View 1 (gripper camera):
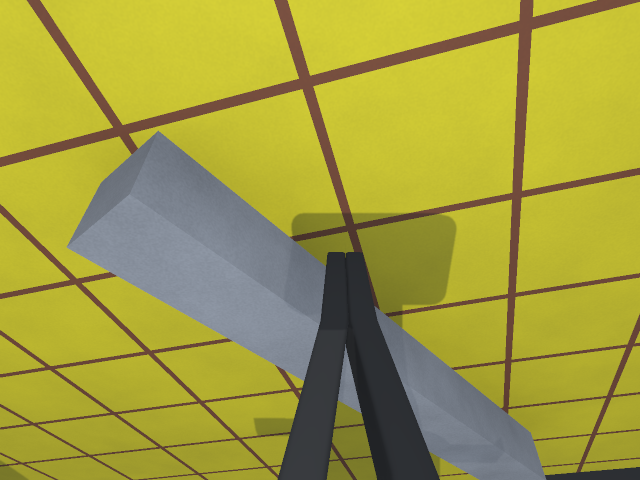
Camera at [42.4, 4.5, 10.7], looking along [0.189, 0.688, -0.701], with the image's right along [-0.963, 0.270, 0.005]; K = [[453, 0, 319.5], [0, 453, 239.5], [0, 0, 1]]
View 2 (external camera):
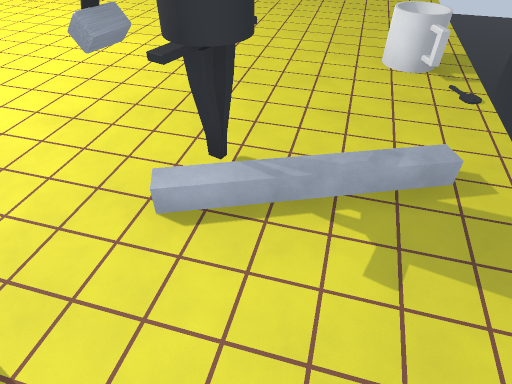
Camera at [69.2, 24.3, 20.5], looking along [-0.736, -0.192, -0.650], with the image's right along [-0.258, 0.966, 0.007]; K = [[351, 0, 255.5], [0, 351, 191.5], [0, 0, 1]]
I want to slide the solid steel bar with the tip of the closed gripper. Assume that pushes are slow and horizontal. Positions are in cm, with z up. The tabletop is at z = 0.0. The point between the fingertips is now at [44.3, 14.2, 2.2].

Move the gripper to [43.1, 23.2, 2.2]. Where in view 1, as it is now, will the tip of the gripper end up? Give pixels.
[422, 400]

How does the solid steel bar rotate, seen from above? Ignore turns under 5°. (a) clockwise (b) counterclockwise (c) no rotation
c

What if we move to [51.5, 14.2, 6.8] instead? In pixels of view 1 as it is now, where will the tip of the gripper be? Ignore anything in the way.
[70, 459]

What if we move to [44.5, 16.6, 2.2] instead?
[357, 317]

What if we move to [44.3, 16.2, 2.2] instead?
[359, 310]

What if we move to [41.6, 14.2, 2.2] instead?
[441, 250]

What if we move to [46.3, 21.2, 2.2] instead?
[338, 388]
